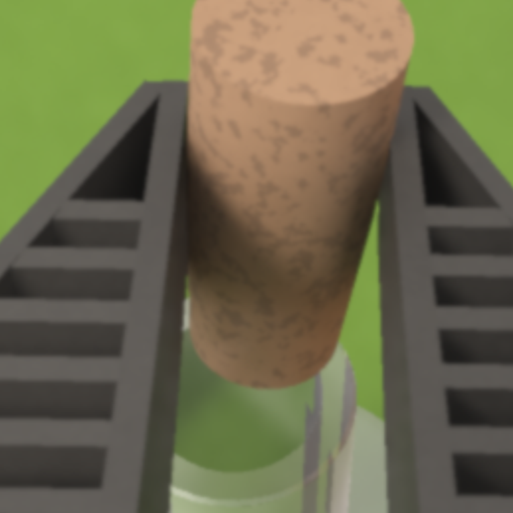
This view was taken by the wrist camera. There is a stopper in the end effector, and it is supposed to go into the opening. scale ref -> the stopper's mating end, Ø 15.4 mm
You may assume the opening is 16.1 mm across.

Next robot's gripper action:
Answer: Tilt the stopper's tail end 4 degrees to the left and 6 degrees nearer to the camera, pivoting on its tip. Move the stopper 3 mm to the left and 2 mm nearer to the camera. Then push it straight in.
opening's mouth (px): (234, 391)
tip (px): (264, 328)
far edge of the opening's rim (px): (234, 316)
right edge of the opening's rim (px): (322, 390)
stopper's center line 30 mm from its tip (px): (295, 83)
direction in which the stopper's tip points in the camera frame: [-0.09, 0.70, 0.71]
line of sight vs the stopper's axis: 38 degrees
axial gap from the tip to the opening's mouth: 8 mm
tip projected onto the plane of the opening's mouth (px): (264, 373)
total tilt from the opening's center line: 8 degrees
